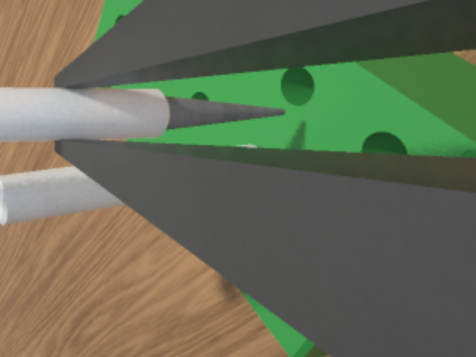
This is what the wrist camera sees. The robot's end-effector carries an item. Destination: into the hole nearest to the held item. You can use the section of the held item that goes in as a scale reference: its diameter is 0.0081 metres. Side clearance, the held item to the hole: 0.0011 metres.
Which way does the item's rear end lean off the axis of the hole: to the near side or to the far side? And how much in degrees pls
far side, 1 degree
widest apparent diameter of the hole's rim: 40 px
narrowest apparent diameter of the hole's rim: 34 px
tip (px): (283, 112)
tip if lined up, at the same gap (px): (273, 88)
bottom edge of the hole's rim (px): (299, 105)
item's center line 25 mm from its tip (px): (198, 112)
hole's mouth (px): (296, 86)

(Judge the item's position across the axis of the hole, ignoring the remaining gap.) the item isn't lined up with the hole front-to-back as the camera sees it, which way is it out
forward, toward the camera

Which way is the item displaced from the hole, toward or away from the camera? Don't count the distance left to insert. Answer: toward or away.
toward

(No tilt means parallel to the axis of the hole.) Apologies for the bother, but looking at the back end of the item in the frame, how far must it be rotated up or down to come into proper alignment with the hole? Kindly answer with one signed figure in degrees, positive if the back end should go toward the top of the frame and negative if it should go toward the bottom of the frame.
-4°
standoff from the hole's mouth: 8 mm

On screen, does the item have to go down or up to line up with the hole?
Up

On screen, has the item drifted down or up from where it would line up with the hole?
Down
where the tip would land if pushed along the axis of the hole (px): (306, 109)
